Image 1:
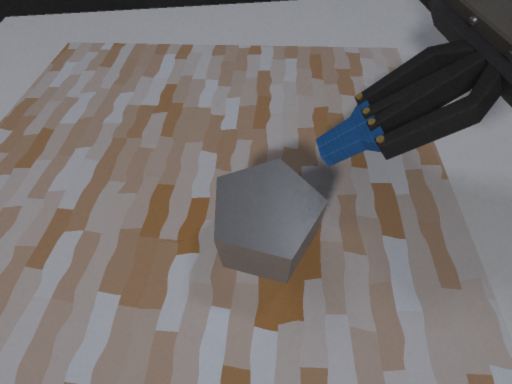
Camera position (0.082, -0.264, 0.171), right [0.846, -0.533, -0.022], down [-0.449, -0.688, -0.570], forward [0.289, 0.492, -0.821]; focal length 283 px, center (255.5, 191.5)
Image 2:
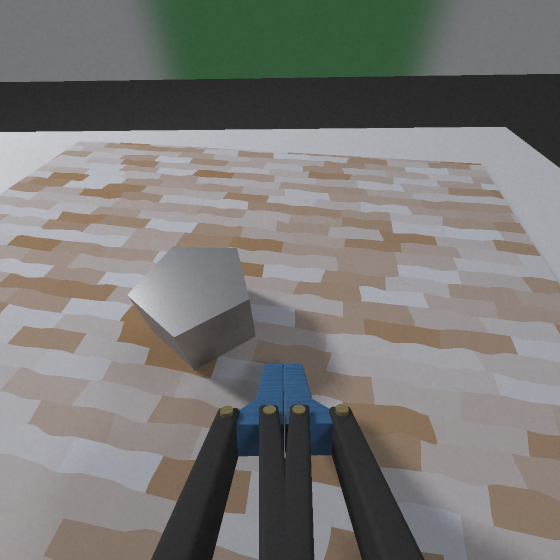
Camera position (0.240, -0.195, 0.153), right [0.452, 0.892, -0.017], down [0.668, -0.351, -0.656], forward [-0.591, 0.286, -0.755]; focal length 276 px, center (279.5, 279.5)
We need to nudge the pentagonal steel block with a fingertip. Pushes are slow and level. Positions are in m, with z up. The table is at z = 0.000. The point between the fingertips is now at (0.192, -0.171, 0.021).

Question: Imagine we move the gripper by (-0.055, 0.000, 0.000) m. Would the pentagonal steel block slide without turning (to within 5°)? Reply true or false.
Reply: false
